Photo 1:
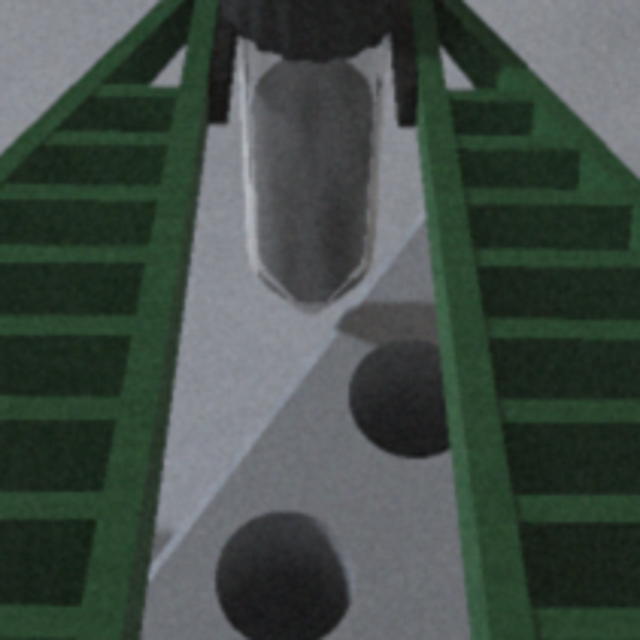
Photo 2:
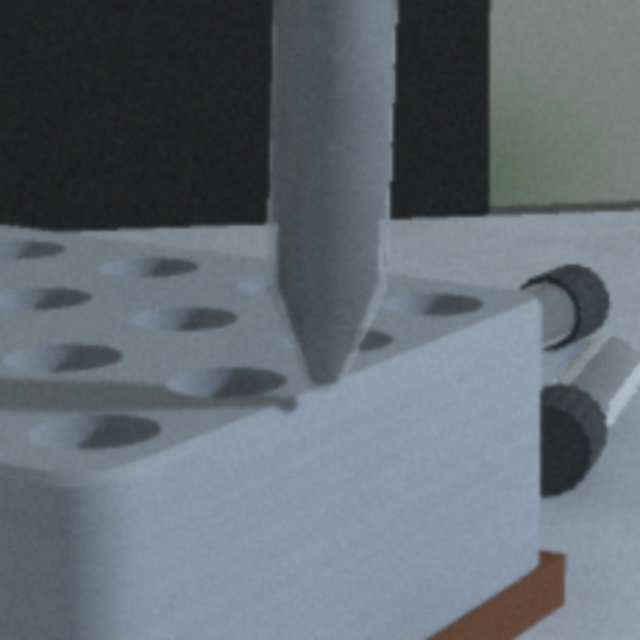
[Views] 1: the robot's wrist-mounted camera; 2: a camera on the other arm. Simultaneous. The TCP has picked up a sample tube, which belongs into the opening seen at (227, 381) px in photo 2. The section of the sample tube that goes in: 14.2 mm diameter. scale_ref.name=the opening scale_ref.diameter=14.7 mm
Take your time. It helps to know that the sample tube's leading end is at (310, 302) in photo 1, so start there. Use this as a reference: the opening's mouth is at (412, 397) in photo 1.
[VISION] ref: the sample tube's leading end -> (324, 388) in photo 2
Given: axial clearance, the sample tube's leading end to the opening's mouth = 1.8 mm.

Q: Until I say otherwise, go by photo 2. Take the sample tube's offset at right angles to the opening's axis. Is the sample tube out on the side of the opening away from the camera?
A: No
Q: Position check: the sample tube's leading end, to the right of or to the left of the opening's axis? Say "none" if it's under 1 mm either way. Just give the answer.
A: right
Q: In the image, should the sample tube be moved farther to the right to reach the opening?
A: No
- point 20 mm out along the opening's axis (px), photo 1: (429, 312)
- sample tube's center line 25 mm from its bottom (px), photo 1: (312, 186)
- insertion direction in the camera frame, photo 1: [-0.06, 0.65, 0.76]
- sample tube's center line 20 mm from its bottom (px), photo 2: (328, 229)
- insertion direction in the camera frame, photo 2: [-0.05, 0.98, 0.21]
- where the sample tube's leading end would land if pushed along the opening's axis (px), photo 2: (324, 402)
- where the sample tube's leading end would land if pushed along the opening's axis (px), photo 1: (309, 310)
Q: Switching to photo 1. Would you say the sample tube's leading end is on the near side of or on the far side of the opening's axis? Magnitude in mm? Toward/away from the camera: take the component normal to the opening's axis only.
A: 9.1 mm to the far side
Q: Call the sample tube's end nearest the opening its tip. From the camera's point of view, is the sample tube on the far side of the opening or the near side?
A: The far side
